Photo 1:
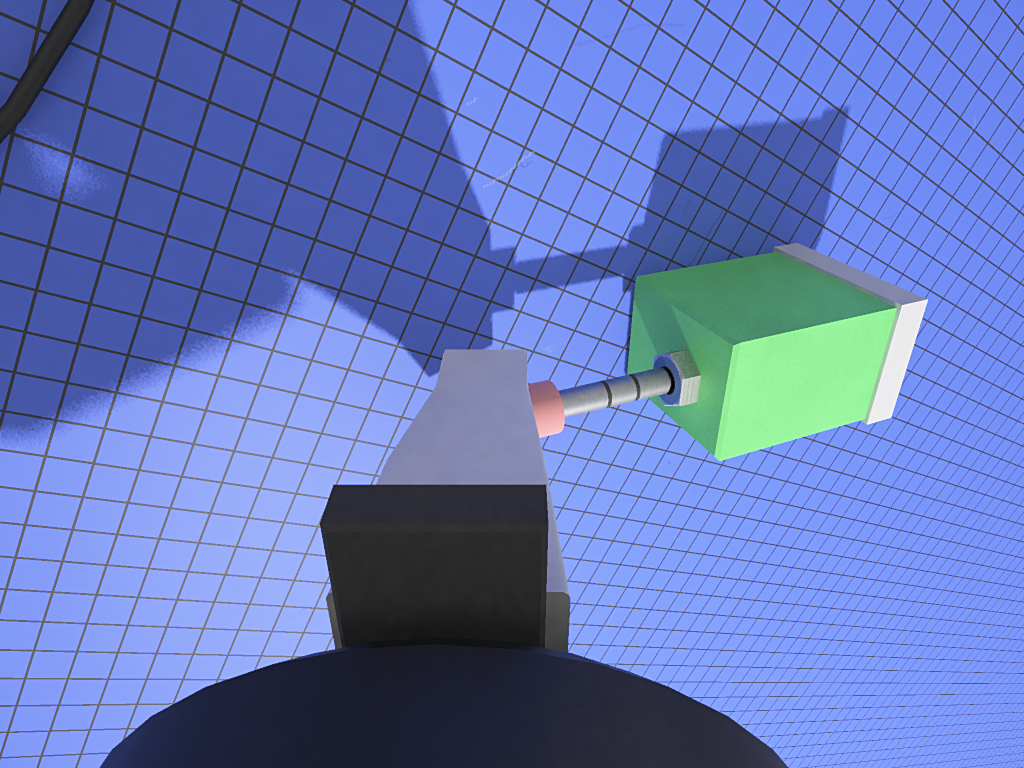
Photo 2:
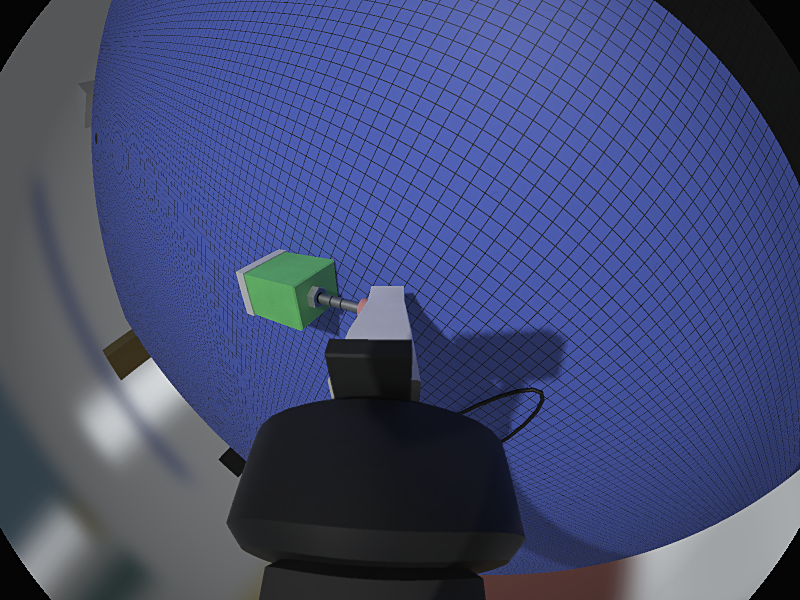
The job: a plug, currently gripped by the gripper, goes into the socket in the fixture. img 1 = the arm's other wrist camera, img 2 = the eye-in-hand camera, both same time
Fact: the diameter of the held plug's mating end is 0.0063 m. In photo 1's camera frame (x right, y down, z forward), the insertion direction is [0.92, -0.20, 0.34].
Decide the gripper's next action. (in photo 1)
It's lined up and straight, so slide it straight in.
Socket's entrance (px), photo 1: (666, 380)
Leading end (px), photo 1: (665, 379)
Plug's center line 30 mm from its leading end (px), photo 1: (552, 406)
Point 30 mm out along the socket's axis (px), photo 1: (553, 407)
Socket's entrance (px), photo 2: (320, 297)
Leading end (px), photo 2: (320, 297)
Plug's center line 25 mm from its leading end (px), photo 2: (354, 306)
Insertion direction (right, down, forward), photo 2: [-0.92, -0.20, 0.34]
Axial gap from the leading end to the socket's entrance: 0.2 mm
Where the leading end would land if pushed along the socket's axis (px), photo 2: (320, 297)
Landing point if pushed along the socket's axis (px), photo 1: (666, 379)
